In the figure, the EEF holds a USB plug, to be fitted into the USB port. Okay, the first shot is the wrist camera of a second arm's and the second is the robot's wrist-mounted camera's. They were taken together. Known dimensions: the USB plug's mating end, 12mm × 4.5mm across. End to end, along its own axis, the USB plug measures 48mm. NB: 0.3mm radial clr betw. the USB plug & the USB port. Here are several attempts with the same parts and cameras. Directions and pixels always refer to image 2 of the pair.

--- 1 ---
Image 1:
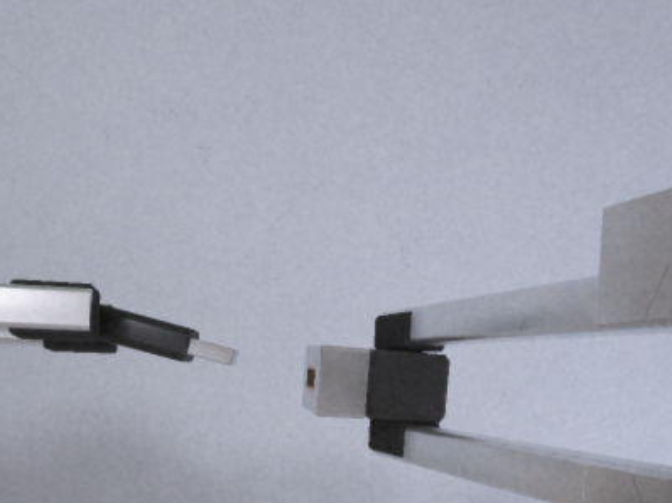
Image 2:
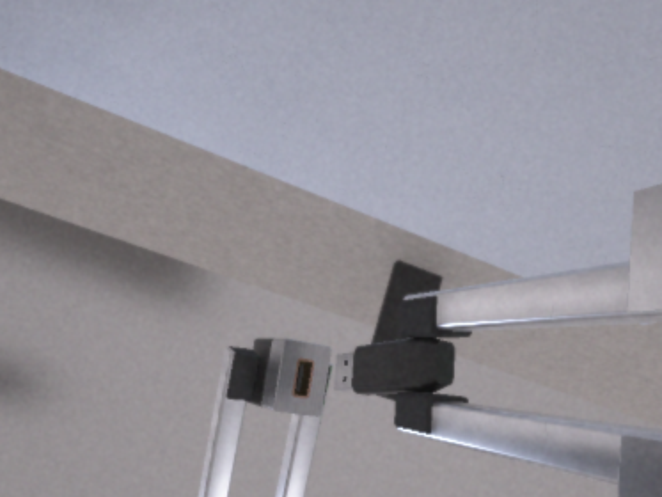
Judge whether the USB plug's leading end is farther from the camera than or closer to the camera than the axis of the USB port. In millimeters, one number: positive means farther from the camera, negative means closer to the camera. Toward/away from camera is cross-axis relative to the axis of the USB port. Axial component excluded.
4.2

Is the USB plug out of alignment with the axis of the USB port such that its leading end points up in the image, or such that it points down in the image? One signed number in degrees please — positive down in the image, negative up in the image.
8

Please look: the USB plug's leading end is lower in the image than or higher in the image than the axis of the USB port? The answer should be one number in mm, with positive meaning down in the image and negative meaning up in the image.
-3.6

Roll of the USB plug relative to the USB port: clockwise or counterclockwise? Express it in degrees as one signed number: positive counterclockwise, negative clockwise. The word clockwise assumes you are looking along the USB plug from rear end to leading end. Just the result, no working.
1

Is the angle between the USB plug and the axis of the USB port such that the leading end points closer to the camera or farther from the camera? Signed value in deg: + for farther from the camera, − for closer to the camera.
-11
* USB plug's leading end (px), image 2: (340, 372)
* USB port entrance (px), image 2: (303, 378)
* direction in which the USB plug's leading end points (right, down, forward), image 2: [-0.67, 0.06, 0.74]

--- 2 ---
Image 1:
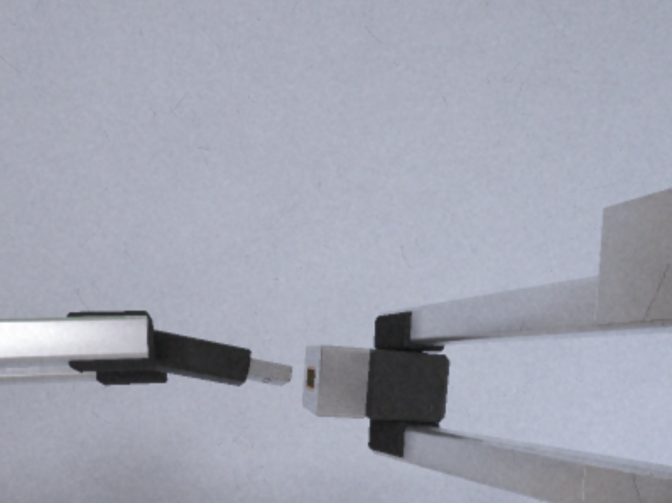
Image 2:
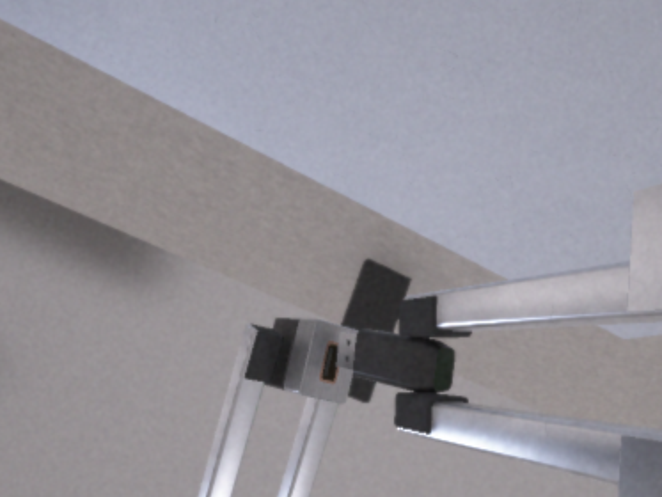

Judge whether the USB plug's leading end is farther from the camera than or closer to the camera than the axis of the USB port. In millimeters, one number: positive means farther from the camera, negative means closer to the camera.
0.4

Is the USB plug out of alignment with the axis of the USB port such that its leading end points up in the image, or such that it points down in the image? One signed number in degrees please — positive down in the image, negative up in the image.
-3

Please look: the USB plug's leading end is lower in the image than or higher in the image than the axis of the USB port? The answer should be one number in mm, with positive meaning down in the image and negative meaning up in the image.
-5.1

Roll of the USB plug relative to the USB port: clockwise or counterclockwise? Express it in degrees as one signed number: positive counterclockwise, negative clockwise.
11

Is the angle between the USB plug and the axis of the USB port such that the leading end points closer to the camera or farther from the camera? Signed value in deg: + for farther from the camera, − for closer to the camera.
-7
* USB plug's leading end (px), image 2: (343, 348)
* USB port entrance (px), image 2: (331, 362)
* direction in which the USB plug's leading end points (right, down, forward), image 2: [-0.64, -0.15, 0.75]

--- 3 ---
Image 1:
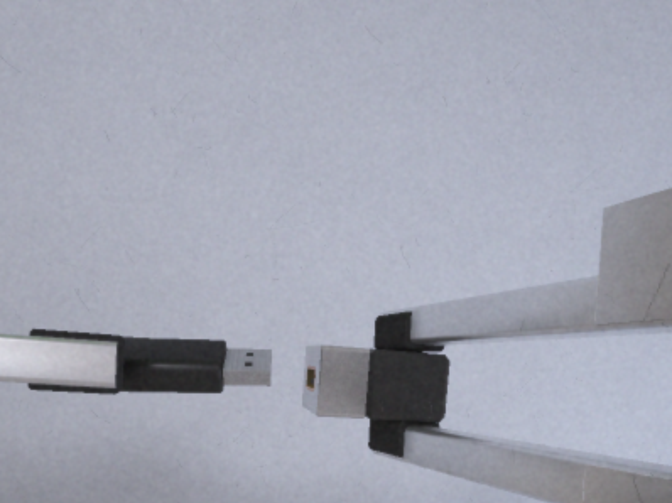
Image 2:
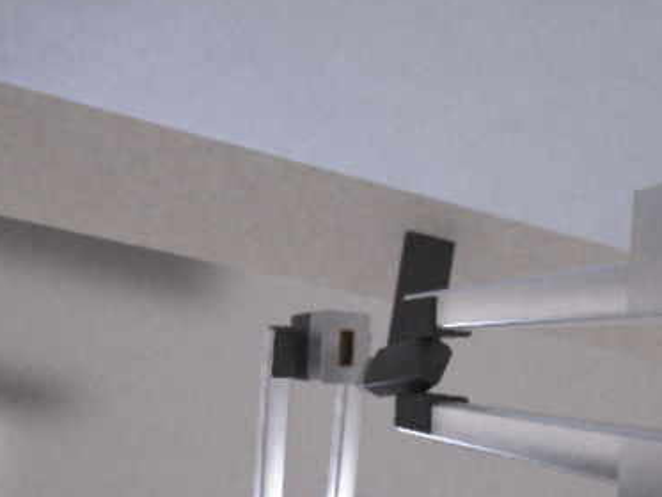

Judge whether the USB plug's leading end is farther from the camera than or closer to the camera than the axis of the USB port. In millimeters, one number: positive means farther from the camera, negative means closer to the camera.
2.5

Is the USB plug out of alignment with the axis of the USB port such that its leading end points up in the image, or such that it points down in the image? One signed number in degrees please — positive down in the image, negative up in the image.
7

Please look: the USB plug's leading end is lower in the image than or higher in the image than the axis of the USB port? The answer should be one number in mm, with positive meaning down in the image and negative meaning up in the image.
9.4

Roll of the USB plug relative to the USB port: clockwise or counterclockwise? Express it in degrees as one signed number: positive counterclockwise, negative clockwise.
-28

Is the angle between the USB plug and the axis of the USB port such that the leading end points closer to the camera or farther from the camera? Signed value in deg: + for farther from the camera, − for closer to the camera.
3
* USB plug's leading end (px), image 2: (366, 375)
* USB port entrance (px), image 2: (346, 347)
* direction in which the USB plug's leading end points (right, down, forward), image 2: [-0.43, 0.08, 0.90]
